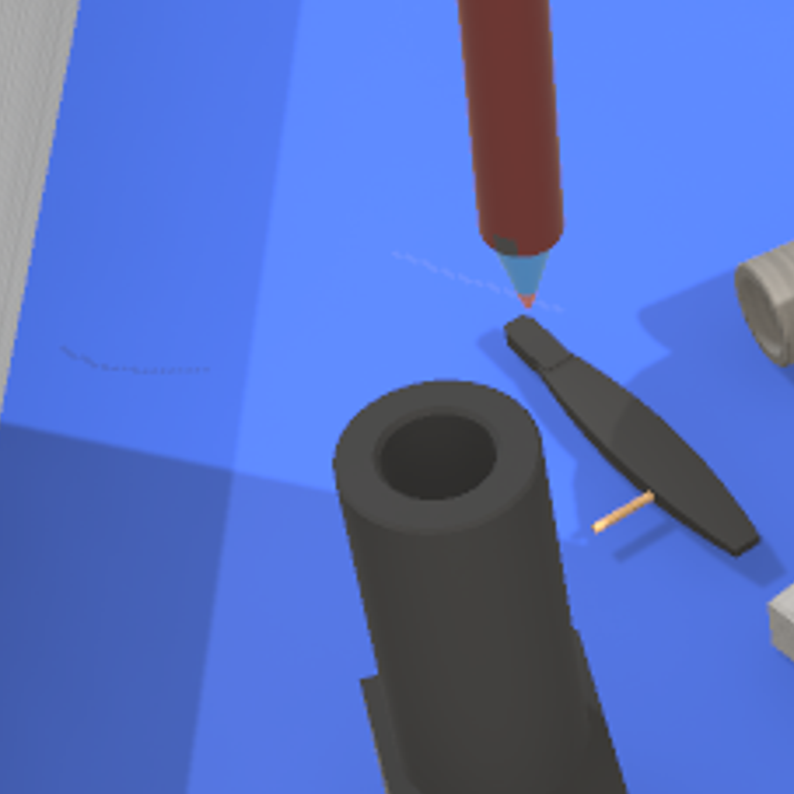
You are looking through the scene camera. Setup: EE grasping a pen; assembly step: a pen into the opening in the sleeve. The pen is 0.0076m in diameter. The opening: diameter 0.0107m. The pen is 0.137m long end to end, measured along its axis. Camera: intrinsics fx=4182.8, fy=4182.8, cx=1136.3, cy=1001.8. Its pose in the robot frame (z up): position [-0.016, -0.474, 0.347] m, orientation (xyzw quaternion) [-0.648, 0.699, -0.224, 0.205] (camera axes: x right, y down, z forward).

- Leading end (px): [527, 305]
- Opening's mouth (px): [437, 453]
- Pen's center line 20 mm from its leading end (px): [515, 156]
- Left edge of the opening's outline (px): [379, 462]
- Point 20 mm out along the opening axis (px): [406, 296]
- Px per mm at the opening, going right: 11.1
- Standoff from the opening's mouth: 8.3 mm
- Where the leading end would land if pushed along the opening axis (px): [538, 369]
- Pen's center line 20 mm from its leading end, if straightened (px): [501, 141]
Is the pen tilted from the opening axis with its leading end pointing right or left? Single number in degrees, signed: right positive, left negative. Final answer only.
-3
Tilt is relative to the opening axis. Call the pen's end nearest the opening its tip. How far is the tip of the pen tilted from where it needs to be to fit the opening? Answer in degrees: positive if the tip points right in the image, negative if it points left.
-3°
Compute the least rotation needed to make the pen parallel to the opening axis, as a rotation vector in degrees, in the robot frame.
[-4, 5, 0]
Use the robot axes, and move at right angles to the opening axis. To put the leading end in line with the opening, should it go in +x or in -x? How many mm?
9.8 mm -x
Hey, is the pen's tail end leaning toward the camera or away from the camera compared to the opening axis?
Toward
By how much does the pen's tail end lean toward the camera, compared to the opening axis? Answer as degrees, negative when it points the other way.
6
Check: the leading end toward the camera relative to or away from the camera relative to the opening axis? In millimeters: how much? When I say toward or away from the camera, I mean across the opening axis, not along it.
8.4 mm away
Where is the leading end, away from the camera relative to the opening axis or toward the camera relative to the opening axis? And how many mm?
8.4 mm away
